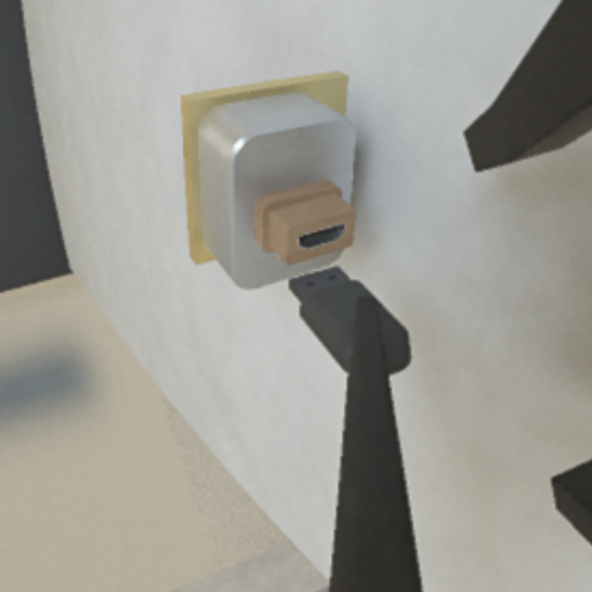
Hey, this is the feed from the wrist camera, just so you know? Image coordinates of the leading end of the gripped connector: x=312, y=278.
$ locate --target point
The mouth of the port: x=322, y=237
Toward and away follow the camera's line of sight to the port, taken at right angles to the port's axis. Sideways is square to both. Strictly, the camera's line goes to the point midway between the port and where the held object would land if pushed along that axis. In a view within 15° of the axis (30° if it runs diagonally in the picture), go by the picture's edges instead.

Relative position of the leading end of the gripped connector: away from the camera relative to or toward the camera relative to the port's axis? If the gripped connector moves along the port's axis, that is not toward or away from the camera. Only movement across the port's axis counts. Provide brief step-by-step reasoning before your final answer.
Tip at x=312, y=278, port at x=322, y=237
Gap along the axis ≈ 12.9 mm
Pushed straight in, it lands at x=287, y=252
Its miss has a component of 14.1 px toward the camera
Scale that way ≈ 2.63 px/mm
Offset = 14.1 / 2.63 = 5.4 mm
=> Toward

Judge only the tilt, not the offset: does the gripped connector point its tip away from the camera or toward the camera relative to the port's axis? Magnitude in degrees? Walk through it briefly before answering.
Tip at x=312, y=278
30 mm back along its center line: x=378, y=352
If it were straight, that would be at x=383, y=350
The difference has a component of 2.2 px toward the camera
At about 2.47 px/mm, that's 2.2 / 2.47 = 0.9 mm
Its back end leans asin(0.9 / 30) = 2° that way, so its tip points away from the camera
=> Away, 2 deg

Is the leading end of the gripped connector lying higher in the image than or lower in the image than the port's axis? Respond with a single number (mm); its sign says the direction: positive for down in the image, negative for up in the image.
9.5

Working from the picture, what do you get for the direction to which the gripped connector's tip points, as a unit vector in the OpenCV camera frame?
[-0.48, -0.47, 0.74]

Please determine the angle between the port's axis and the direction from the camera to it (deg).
46 deg
